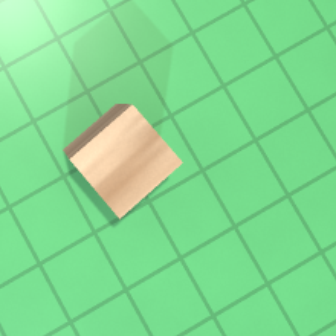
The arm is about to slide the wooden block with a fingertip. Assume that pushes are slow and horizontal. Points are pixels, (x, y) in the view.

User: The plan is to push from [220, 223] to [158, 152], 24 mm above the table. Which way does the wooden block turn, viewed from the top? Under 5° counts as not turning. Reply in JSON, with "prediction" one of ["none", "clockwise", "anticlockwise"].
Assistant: {"prediction": "anticlockwise"}
